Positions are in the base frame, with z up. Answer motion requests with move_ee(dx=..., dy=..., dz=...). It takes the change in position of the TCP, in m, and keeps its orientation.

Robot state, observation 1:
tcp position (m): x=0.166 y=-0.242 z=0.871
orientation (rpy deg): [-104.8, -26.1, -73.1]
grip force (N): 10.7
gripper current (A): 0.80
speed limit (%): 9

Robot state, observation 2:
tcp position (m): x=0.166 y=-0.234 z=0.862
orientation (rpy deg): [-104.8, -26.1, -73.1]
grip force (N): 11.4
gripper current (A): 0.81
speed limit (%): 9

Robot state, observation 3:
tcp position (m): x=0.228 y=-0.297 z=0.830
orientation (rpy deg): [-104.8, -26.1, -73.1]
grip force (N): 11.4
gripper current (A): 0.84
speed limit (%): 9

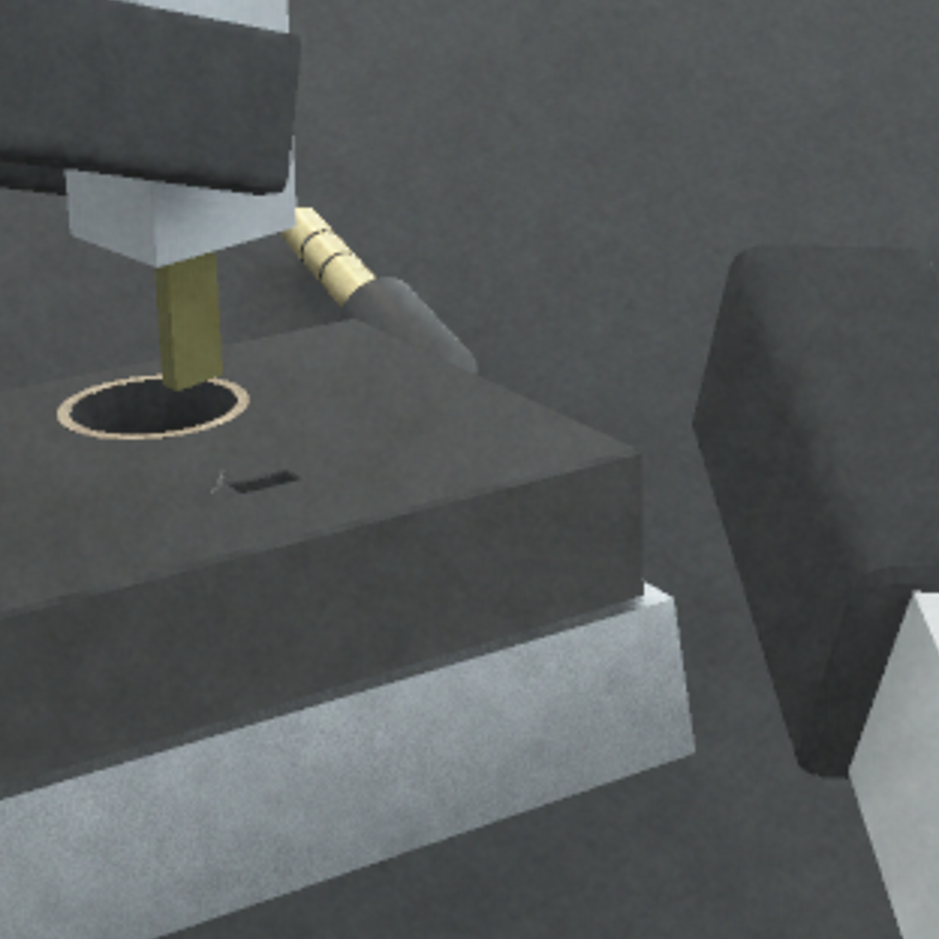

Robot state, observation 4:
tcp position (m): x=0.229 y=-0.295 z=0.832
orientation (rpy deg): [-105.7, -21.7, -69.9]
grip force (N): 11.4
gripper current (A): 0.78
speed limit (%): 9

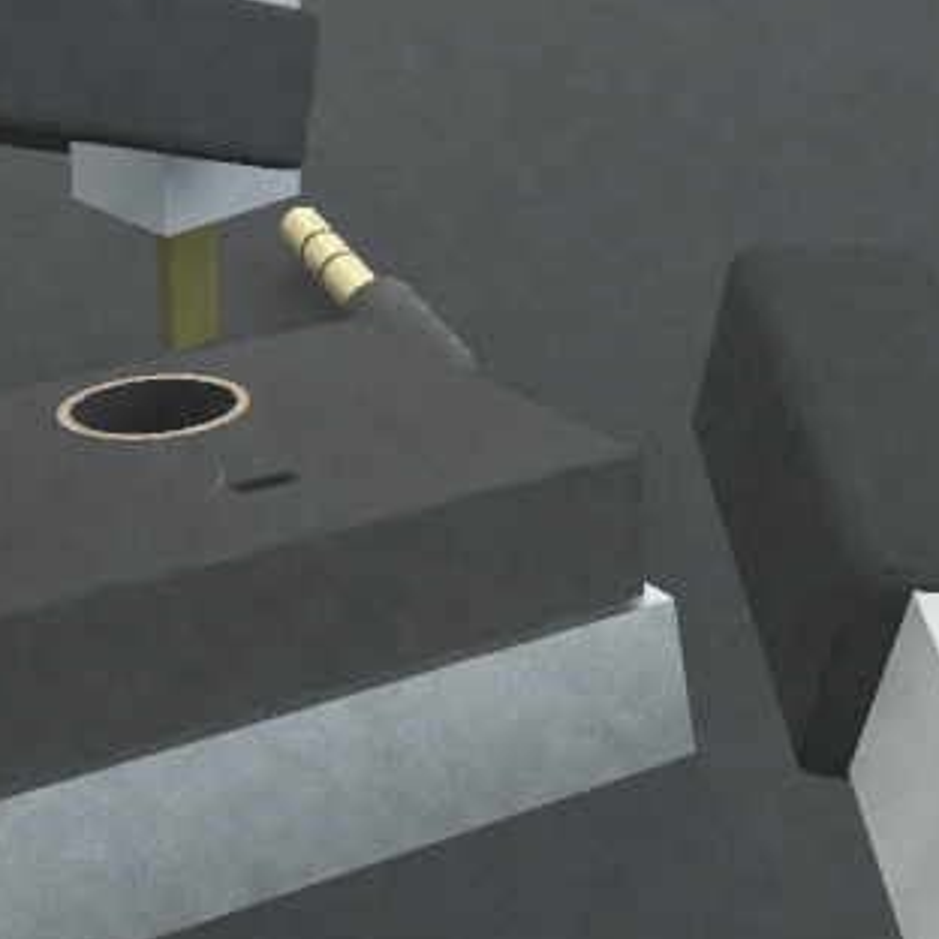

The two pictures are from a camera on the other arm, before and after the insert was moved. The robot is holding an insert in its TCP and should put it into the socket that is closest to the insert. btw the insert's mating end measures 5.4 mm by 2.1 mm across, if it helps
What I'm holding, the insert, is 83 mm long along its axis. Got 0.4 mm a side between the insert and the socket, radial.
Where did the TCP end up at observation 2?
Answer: x=0.166 y=-0.234 z=0.862

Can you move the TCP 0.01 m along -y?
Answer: move_ee(dx=0.000, dy=-0.010, dz=0.000)

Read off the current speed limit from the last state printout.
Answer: 9%
